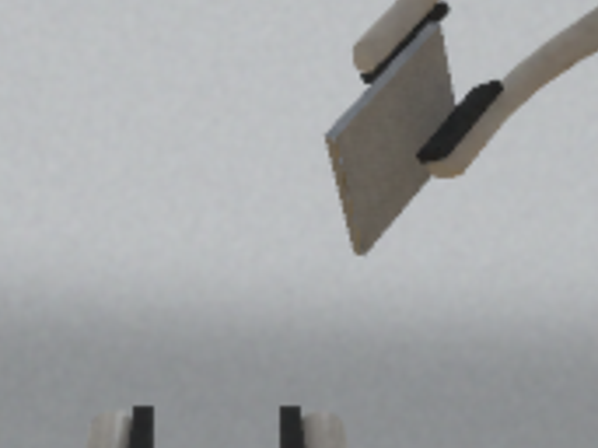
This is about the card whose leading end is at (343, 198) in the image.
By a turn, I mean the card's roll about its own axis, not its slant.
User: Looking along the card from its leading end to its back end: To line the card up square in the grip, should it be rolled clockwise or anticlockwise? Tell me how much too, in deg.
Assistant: anticlockwise, 28.3°
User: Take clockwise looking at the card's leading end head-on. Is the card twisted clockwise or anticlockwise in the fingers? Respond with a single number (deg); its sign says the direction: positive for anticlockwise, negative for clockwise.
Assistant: -28.3
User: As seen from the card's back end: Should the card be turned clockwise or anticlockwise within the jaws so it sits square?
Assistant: clockwise
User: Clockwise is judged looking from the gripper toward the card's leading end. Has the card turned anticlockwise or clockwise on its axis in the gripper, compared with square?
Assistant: anticlockwise
